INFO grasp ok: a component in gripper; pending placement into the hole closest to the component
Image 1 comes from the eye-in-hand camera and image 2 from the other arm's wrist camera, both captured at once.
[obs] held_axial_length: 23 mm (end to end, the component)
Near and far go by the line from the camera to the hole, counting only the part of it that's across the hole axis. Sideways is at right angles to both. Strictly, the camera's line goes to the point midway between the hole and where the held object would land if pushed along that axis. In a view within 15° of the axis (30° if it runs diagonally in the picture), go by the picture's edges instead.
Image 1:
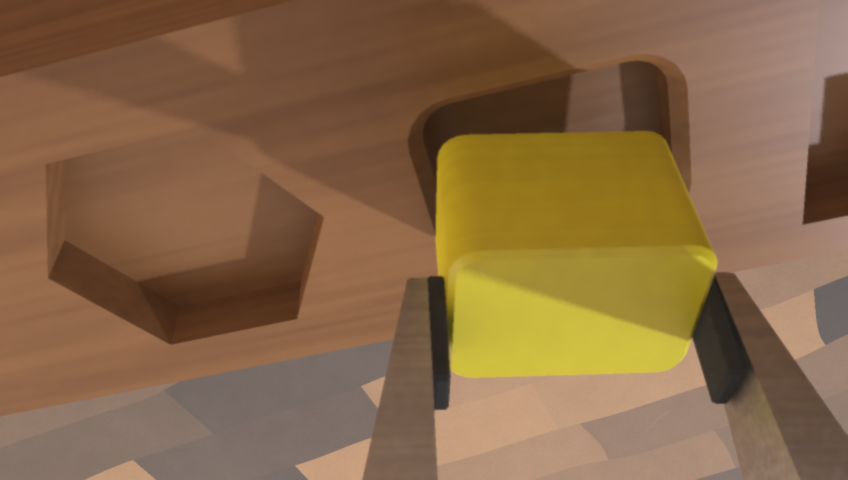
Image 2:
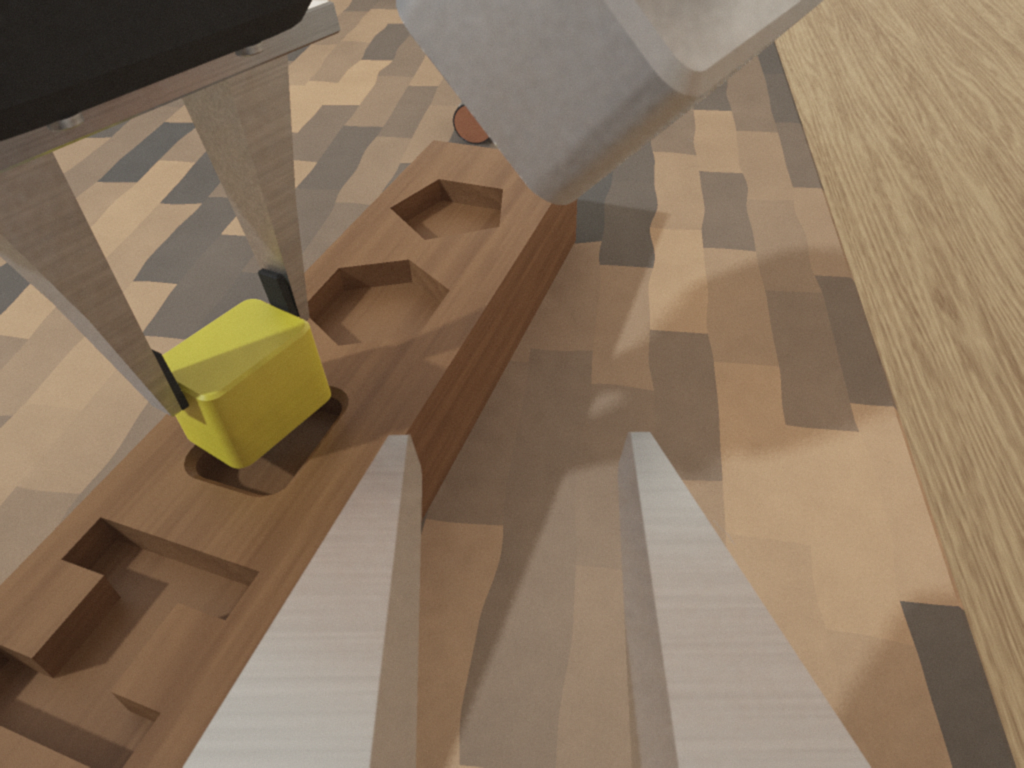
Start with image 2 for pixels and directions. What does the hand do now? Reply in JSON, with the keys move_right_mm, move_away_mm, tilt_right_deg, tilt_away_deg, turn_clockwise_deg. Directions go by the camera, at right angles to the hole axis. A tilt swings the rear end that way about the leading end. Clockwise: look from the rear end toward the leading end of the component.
{"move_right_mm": 0.5, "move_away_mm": -3.3, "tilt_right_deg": 1, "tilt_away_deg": -1, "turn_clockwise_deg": -14}
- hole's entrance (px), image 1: (553, 166)
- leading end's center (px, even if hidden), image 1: (545, 195)
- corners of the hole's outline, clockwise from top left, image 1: (414, 120), (670, 60), (678, 208), (456, 255)
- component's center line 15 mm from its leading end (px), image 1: (564, 273)
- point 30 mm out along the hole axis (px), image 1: (595, 329)
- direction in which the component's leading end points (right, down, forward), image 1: [-0.04, -0.68, 0.73]
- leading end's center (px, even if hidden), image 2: (261, 415)
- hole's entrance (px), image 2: (269, 430)
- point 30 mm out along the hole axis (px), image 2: (232, 334)
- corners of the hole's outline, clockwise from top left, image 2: (265, 375), (347, 396), (274, 494), (183, 467)
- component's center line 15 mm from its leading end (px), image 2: (242, 369)
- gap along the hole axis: 2.3 mm
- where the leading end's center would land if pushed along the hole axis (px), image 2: (264, 422)
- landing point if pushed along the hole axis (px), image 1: (543, 185)
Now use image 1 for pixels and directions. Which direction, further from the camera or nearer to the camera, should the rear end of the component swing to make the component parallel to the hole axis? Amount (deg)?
2° nearer
